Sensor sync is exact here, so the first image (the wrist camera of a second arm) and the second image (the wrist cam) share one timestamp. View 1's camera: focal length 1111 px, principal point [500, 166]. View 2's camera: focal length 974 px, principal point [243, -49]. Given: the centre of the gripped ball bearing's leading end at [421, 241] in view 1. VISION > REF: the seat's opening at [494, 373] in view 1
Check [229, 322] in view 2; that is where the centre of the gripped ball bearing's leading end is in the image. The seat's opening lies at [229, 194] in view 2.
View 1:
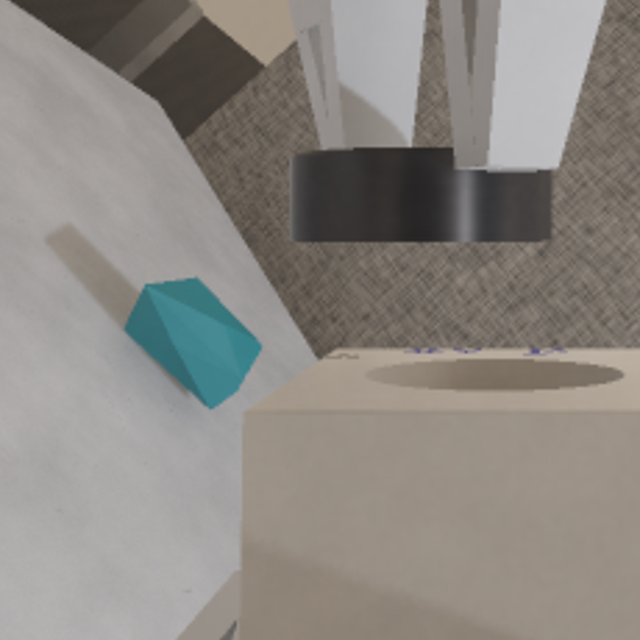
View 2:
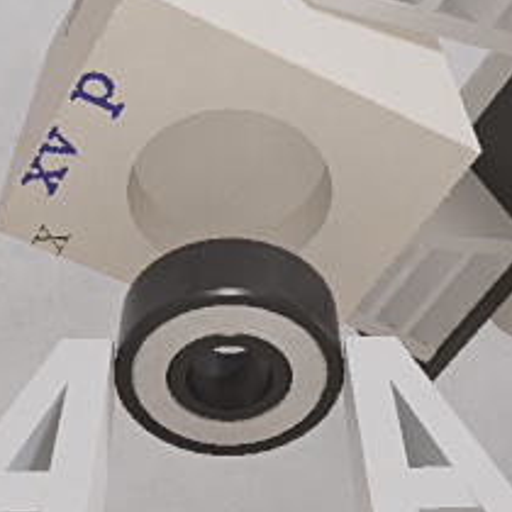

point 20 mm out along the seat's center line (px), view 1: [494, 109]
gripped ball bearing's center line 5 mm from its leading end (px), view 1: [422, 173]
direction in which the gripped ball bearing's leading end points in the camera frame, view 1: [0.00, 1.00, -0.06]
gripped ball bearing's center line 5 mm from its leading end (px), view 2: [229, 367]
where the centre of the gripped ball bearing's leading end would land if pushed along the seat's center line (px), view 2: [229, 244]
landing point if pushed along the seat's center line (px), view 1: [421, 377]
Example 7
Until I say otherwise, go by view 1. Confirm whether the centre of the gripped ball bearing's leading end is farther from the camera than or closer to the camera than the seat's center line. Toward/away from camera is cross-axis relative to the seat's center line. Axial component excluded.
closer
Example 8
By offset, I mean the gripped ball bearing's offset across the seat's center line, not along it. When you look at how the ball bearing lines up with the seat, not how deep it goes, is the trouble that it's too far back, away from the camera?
No
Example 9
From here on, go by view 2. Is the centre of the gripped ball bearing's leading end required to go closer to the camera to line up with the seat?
yes
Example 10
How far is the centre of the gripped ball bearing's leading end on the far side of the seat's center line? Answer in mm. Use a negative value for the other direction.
6.1
